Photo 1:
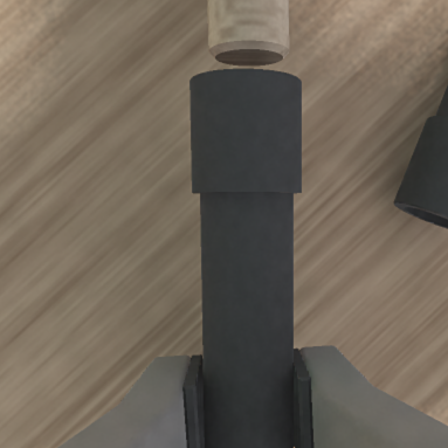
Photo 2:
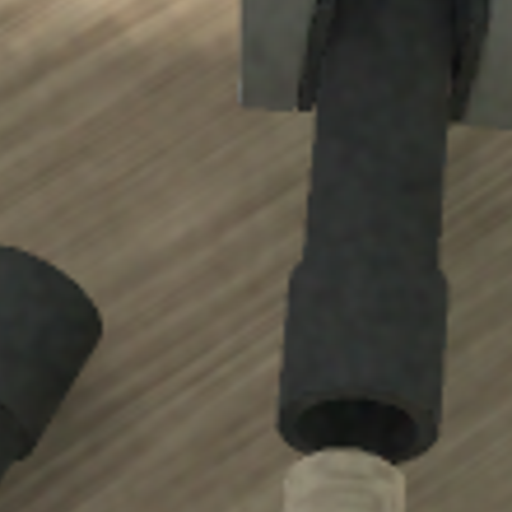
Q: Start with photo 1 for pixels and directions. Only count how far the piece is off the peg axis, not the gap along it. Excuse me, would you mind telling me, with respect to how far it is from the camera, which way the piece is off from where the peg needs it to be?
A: Too near the camera
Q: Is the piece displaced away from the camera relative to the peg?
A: No
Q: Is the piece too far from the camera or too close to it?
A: Too close to the camera, by 2.6 mm.
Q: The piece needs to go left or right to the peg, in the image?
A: Right
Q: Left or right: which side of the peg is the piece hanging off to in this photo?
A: left
